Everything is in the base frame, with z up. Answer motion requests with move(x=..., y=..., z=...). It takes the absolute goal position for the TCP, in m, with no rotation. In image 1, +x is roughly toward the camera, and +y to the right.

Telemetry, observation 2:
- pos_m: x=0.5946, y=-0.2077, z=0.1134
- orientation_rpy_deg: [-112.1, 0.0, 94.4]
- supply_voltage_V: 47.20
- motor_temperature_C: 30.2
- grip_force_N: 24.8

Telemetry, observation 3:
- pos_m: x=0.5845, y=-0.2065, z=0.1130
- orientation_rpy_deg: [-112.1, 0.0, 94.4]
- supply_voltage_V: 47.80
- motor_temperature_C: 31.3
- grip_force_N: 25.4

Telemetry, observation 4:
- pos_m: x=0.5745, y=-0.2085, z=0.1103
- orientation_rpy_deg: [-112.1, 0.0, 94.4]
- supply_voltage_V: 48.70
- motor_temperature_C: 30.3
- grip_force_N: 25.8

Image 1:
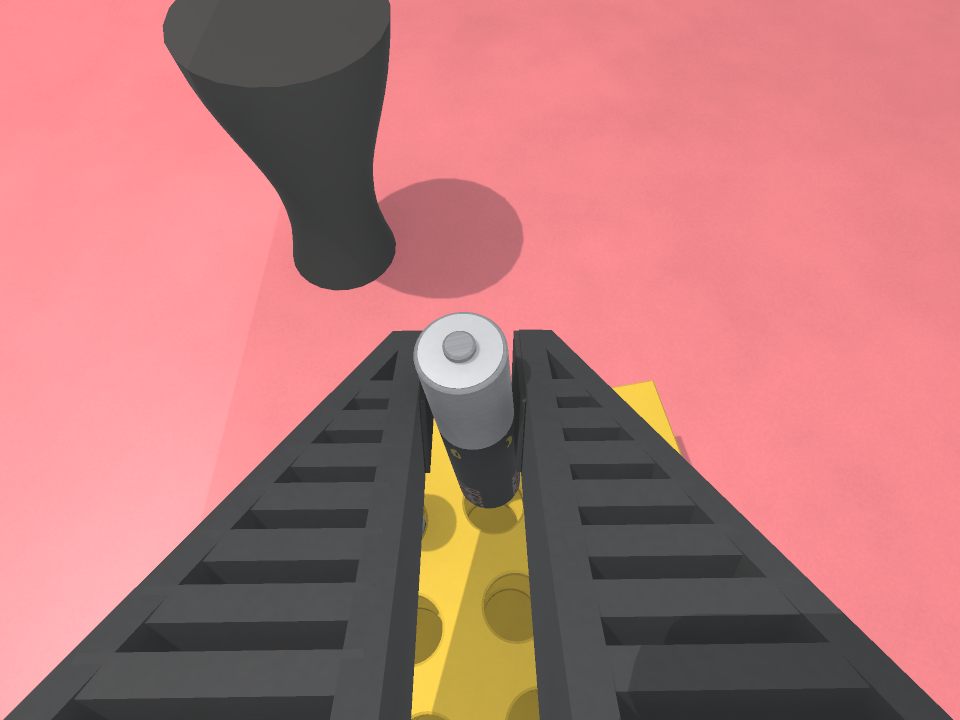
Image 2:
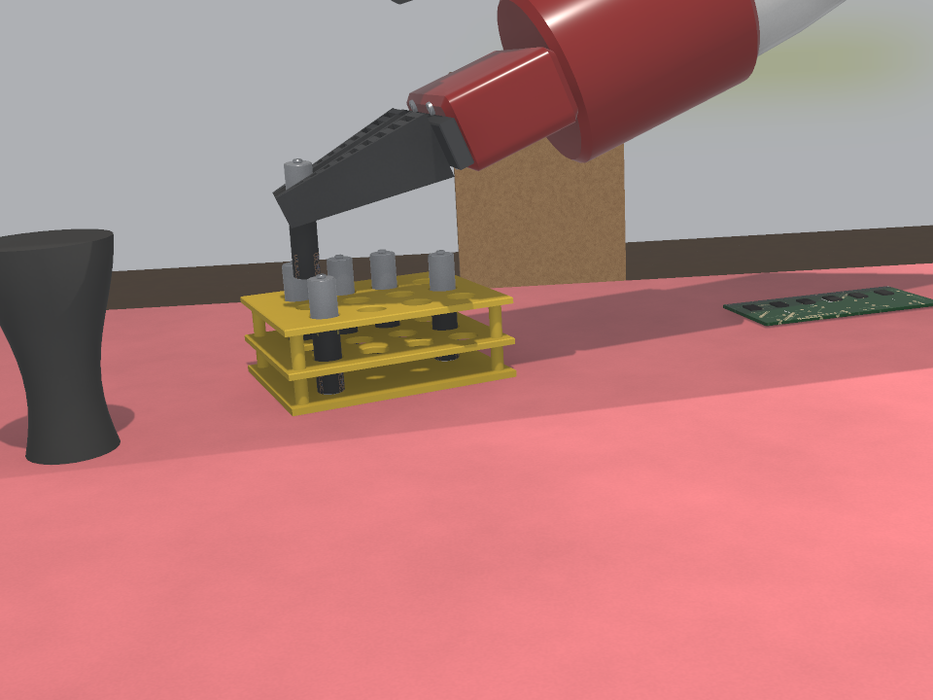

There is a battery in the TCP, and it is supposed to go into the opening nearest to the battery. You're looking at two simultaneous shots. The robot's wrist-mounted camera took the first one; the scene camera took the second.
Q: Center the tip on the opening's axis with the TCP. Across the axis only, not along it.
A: move(x=0.5749, y=-0.2074, z=0.1103)
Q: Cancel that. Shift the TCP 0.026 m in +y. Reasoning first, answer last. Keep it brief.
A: Now at x=0.5745, y=-0.2085, z=0.1103
Move by x=0.0000, y=0.0260, z=0.0000
x: 0.5745 + 0.0000 = 0.5745
y: -0.2085 + 0.0260 = -0.1825
z: 0.1103 + 0.0000 = 0.1103
Final answer: move(x=0.5745, y=-0.1825, z=0.1103)
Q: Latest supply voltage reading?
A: 48.70 V
